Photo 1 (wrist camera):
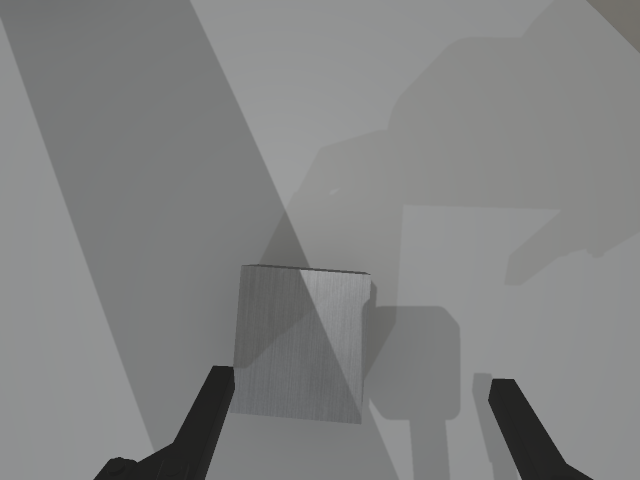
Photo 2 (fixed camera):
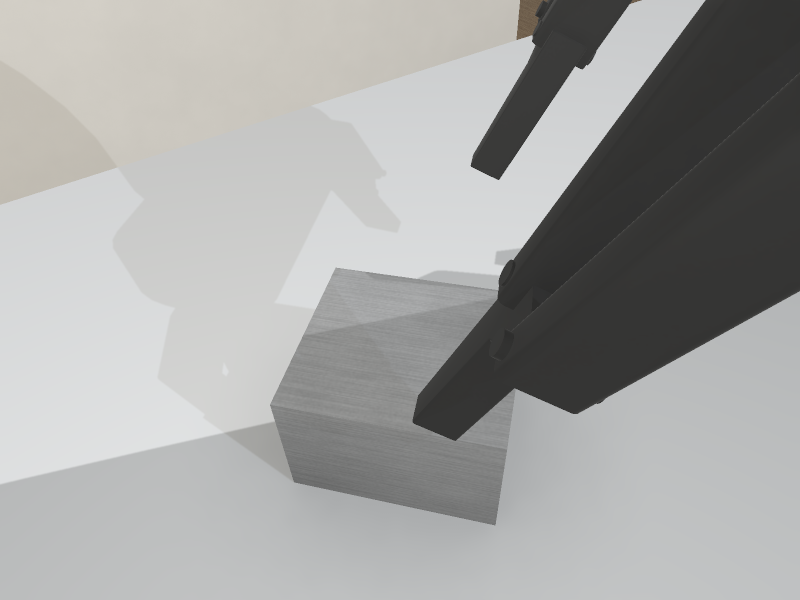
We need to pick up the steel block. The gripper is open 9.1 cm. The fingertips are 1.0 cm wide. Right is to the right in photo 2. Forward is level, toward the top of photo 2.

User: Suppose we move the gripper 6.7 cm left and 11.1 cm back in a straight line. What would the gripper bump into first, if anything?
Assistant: Nothing
